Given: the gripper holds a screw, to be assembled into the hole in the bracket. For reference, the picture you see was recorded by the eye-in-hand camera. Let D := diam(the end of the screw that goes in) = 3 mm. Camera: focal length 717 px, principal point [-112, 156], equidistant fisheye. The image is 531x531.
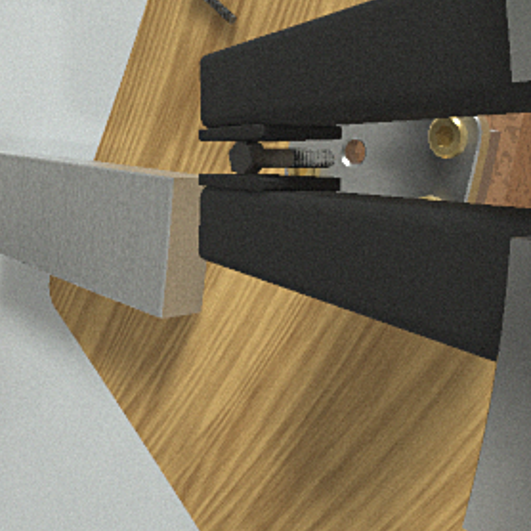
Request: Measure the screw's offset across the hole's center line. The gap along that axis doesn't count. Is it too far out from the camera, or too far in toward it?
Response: Too far in toward the camera, 0.8 mm.
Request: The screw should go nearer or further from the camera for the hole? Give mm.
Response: Further, 0.8 mm.
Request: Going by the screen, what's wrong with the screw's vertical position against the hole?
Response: It's low
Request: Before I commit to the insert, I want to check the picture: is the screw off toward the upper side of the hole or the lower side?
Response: It's off toward the lower side in the picture.
